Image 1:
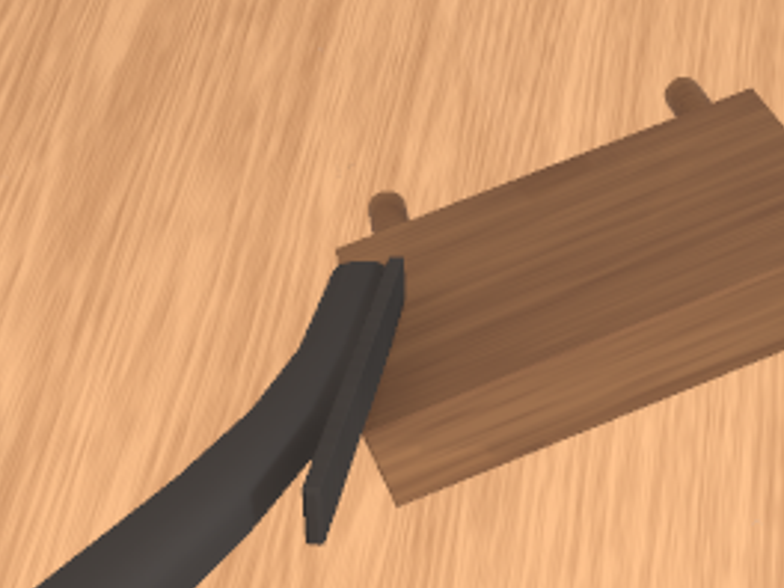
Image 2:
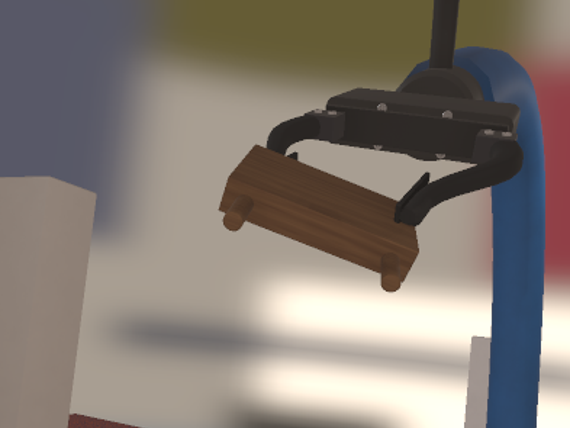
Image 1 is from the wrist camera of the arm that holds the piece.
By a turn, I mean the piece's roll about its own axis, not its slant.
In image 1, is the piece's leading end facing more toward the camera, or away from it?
away
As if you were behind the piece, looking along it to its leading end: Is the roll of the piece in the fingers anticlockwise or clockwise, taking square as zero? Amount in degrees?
anticlockwise, 18 deg
